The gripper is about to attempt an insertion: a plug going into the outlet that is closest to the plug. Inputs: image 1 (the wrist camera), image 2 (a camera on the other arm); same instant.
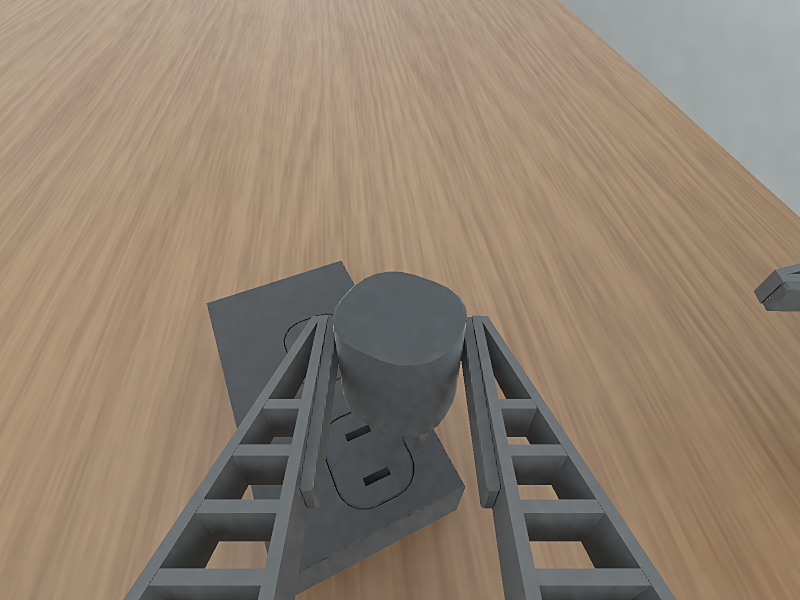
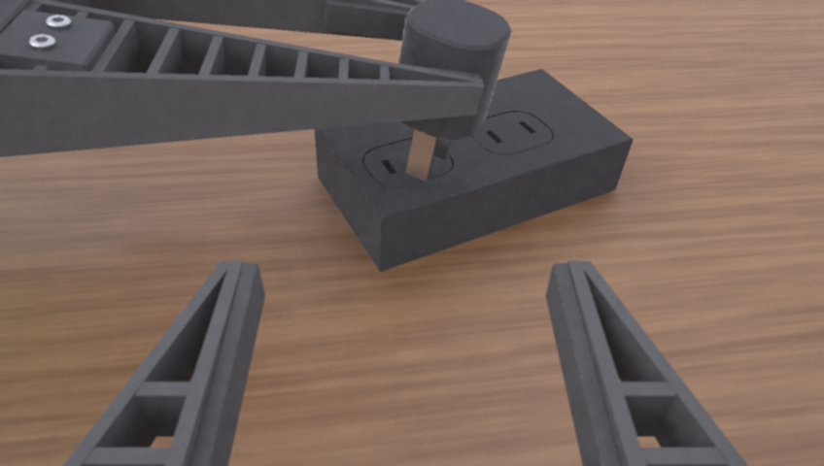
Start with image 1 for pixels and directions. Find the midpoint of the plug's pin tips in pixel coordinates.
[400, 429]
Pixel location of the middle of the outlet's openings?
[367, 453]
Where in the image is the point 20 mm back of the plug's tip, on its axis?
[400, 383]
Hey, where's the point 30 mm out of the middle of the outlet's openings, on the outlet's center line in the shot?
[359, 400]
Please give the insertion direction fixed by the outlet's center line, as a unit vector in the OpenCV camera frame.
[-0.01, 0.64, 0.76]
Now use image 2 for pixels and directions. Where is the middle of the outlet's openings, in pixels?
[408, 161]
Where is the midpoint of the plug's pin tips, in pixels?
[426, 166]
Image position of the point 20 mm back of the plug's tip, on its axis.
[440, 105]
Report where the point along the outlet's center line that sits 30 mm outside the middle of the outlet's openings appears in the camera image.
[412, 69]
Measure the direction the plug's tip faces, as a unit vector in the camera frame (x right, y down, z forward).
[-0.16, 0.72, 0.68]
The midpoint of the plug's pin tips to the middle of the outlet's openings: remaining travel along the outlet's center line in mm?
4.8 mm
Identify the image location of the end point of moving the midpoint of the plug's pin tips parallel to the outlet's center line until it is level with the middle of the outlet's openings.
[425, 179]
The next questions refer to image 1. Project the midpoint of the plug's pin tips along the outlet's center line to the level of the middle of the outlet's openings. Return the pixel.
[399, 436]
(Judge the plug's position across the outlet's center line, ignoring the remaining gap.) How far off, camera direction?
3.9 mm too far from the camera.
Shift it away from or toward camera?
Toward
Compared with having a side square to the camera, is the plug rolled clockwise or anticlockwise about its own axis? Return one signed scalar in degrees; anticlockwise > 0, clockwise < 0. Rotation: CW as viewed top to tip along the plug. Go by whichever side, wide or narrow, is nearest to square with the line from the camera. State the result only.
-29
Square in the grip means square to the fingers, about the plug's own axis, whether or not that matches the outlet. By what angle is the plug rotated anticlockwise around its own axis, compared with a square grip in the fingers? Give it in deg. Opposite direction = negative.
-29
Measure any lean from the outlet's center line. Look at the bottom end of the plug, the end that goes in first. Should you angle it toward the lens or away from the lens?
away
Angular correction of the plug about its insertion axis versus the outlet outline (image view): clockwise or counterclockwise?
clockwise
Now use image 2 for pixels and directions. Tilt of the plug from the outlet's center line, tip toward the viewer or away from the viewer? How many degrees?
Toward, 1°
